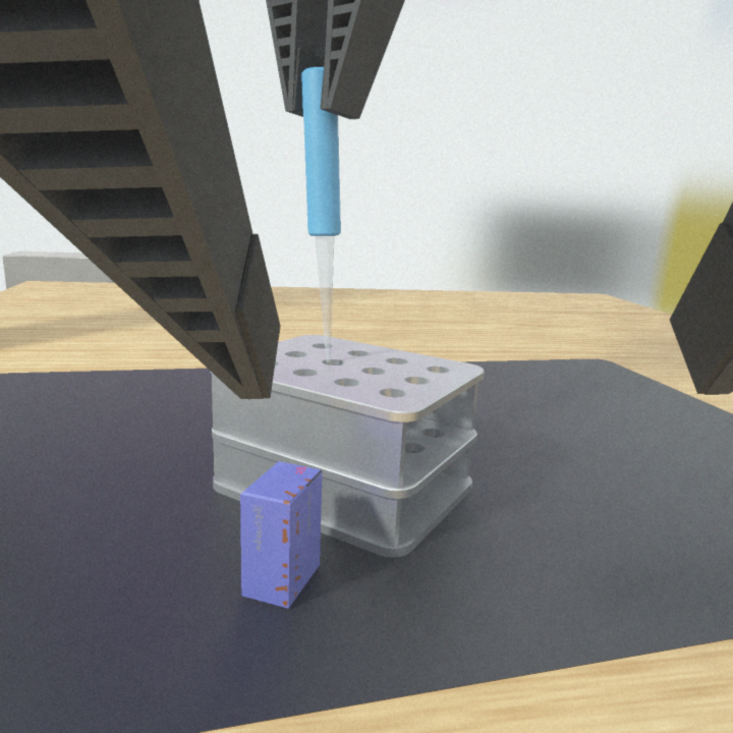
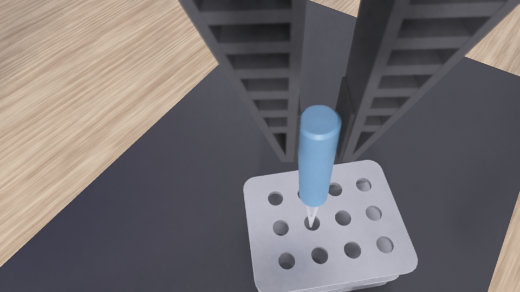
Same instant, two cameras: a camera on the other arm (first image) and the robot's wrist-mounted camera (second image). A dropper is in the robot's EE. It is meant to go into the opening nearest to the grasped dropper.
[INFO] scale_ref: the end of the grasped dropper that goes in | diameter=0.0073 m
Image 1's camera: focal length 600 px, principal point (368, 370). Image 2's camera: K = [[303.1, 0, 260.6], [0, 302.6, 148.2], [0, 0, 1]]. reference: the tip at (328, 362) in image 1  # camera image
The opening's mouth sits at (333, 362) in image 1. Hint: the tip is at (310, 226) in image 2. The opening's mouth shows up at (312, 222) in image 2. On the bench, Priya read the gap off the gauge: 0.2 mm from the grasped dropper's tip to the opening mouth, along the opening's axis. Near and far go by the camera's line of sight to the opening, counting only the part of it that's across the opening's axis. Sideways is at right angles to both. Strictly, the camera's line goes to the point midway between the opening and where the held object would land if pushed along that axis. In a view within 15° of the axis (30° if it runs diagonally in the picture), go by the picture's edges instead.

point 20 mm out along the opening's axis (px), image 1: (335, 312)
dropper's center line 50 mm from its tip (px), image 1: (324, 230)
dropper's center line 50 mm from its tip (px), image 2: (313, 193)
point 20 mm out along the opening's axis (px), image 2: (315, 210)
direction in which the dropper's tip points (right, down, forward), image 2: [0.12, 0.51, 0.85]
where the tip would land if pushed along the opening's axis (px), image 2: (310, 226)
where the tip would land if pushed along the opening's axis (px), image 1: (328, 362)
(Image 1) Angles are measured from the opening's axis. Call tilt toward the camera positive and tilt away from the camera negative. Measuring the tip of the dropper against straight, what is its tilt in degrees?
+2.2°
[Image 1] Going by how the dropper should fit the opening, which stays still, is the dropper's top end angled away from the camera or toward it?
The top end is angled 2.2 degrees away from the camera.
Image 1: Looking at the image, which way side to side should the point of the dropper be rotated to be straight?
Left
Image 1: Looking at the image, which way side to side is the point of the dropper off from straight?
Right
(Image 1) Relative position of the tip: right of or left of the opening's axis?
left
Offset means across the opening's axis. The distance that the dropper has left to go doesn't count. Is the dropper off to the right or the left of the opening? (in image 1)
It's off to the left.
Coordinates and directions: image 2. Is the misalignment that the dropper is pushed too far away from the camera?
No
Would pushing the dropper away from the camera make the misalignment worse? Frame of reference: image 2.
No
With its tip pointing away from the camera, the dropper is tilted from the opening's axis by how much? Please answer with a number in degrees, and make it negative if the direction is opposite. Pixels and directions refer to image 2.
+2.2
